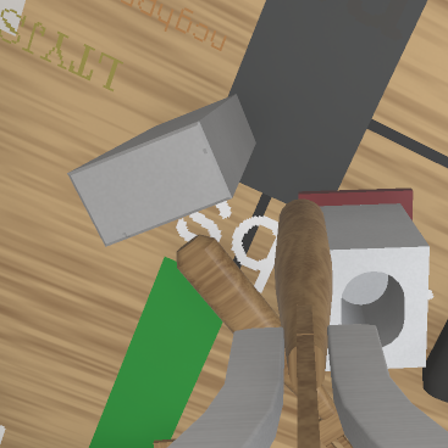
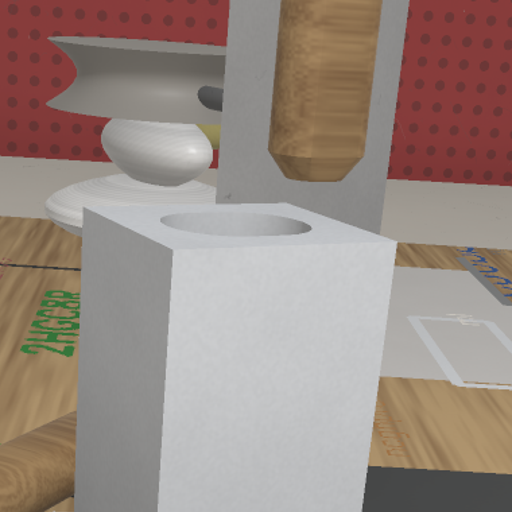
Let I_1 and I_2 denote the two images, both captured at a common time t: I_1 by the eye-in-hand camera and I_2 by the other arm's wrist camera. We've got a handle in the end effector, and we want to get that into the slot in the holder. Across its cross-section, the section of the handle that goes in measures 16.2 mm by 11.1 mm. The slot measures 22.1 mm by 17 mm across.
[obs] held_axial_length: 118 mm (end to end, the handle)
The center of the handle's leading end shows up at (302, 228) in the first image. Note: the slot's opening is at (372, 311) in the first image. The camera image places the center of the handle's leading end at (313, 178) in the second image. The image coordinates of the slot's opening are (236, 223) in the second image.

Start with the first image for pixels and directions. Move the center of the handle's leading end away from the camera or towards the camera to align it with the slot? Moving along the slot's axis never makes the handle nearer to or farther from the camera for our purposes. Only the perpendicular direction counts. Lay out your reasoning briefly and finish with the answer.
The first image: leading end at (302, 228), slot at (372, 311)
The second image: leading end at (313, 178), slot at (236, 223)
Let g be the gap along the axis, d the offset away from the first image's camera, and s the offset to the right in the first image
s ≈ -13.8 mm
In the first image it looks -24.7 mm out along the axis: 0.37 g + 0.92 d + 0.1 s = -24.7
In the second image it looks 8.0 mm out along the axis: 0.98 g - 0.11 d - 0.14 s = 8.0
Solving: g = 3.2 mm, d = -26.6 mm
Final answer: away
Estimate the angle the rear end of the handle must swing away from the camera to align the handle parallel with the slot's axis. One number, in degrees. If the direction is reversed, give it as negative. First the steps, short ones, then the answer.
Leading end at (302, 228)
50 mm back along its center line: (304, 294)
If it were straight, that would be at (304, 294)
The difference has a component of 0.0 px away from the camera
At about 5.26 px/mm, that's 0.0 / 5.26 = 0.0 mm
Its rear end leans asin(0.0 / 50) = 0° that way
Final answer: 0
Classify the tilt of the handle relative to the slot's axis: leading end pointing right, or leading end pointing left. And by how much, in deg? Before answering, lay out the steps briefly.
Leading end at (302, 228)
50 mm back along its center line: (304, 294)
If it were straight, that would be at (304, 294)
The difference has a component of 0.0 px left
At about 5.56 px/mm, that's 0.0 / 5.56 = 0.0 mm
Its rear end leans asin(0.0 / 50) = 0° that way
Final answer: 0 degrees
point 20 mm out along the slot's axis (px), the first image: (381, 340)
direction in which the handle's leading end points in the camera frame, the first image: [-0.05, -0.38, 0.92]
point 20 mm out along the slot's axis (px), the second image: (248, 73)
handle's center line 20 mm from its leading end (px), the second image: (327, 46)
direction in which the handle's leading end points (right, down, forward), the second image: [-0.07, 0.92, 0.38]
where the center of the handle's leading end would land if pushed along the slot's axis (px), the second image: (311, 198)
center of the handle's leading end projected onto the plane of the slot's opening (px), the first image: (301, 225)
